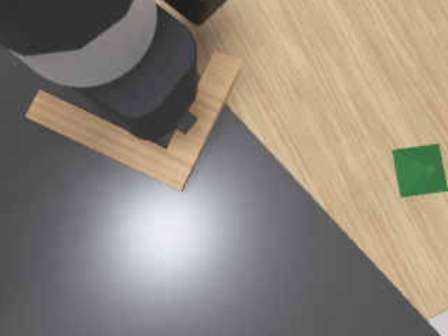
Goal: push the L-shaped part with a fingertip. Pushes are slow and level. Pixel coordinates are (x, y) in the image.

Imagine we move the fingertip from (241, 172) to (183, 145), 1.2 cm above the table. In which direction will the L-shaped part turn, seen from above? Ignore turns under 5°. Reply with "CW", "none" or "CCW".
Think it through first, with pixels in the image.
In the image, it goes mostly left.
The center of mass is at (149, 129).
The push's line passes through the center of mass.
Pushing left, through the center of mass, slides it with almost no turn.
Answer: none
